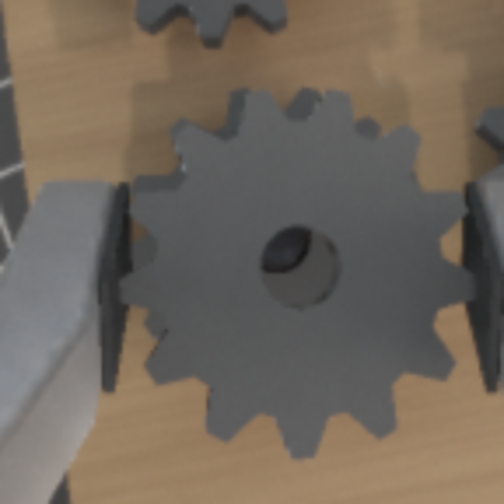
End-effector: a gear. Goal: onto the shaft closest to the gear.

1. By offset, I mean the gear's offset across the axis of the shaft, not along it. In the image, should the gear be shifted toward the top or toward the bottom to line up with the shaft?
Toward the top
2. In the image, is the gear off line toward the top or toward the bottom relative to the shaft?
Toward the bottom
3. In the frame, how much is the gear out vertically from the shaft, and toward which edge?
4.6 mm, toward the bottom edge
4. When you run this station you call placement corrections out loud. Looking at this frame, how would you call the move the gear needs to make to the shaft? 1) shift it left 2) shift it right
1
